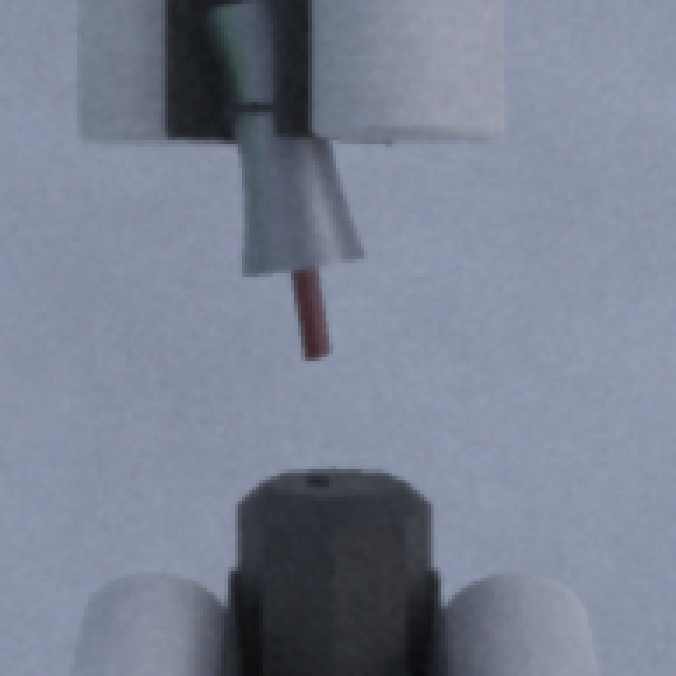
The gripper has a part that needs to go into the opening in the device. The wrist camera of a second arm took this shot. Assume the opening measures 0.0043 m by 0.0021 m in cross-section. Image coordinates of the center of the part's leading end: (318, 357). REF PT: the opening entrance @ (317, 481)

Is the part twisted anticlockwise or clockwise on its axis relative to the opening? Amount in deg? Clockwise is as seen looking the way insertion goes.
Can't tell exactly from this view: probably between 32° clockwise and 8° anticlockwise. I'd look again from closer, or from another side.
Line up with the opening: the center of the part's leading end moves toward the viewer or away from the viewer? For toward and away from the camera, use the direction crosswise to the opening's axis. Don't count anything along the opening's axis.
Toward
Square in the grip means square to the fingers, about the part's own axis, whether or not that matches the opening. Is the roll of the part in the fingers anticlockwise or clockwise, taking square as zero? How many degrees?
Hard to tell from this view: probably between 18° clockwise and 21° anticlockwise. I'd look again from closer, or from another side.
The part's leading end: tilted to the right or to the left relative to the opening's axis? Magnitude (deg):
Right, 9°
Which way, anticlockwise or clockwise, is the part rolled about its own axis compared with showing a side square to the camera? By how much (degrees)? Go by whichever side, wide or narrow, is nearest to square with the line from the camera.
Unclear from this view: probably between 49° clockwise and 10° clockwise. I'd look again from closer, or from another side.
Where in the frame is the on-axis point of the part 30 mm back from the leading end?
(267, 30)
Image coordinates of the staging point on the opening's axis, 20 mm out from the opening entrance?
(317, 257)
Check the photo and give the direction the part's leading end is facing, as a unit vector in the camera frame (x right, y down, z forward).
[0.15, 0.99, 0.04]
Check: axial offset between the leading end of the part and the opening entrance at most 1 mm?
No
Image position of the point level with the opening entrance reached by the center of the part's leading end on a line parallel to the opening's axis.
(318, 474)
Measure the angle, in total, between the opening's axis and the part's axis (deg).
9°
